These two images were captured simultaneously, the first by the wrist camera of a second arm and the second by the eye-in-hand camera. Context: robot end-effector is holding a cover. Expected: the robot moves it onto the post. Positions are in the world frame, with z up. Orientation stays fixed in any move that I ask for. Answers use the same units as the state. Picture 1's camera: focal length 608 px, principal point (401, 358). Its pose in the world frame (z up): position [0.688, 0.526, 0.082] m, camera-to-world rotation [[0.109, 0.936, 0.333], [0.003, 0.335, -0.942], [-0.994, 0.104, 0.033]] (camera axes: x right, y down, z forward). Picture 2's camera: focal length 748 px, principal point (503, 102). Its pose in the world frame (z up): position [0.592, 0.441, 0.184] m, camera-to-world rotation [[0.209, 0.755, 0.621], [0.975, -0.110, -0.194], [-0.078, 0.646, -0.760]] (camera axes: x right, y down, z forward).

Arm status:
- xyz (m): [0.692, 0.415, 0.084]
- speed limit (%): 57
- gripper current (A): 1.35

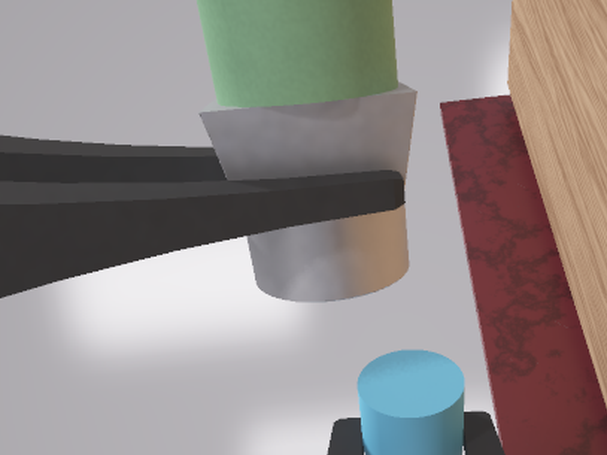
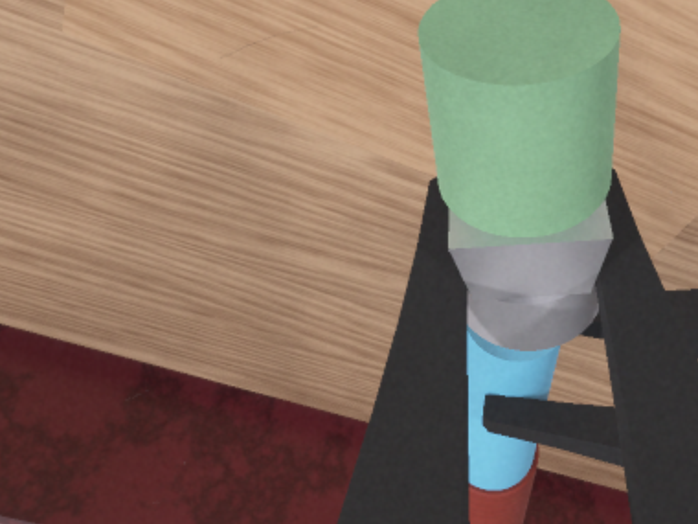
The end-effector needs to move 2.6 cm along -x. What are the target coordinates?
[0.666, 0.415, 0.084]
